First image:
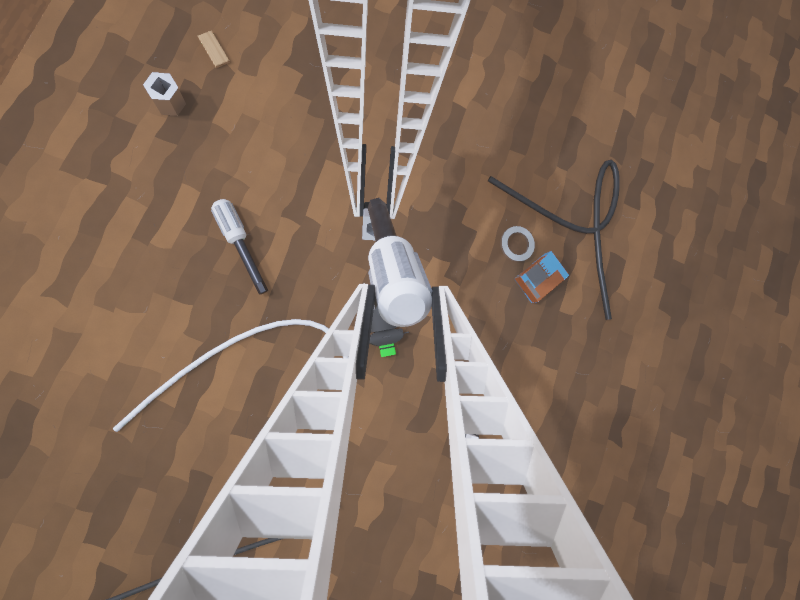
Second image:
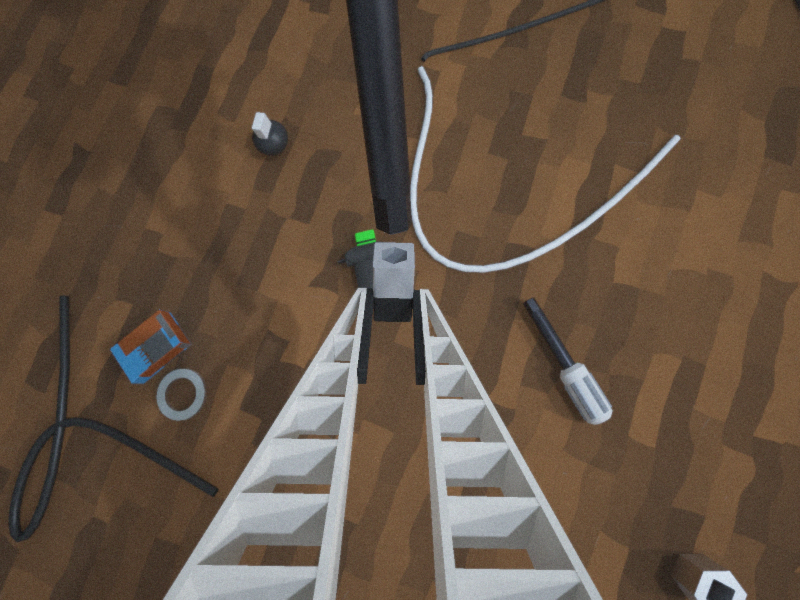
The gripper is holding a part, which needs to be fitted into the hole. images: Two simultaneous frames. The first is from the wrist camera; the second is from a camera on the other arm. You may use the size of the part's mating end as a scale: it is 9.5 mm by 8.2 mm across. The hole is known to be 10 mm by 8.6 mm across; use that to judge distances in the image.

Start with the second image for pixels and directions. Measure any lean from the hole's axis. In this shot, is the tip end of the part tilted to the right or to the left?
It's tilted to the right.
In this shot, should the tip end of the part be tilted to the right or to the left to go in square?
It should be tilted to the left.
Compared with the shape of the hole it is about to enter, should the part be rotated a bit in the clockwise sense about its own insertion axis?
No
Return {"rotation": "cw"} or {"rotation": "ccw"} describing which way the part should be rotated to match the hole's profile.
{"rotation": "ccw"}
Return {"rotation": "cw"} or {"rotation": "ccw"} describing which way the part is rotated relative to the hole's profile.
{"rotation": "cw"}
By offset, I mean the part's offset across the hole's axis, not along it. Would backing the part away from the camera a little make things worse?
No
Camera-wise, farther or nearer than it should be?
Nearer
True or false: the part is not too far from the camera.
True
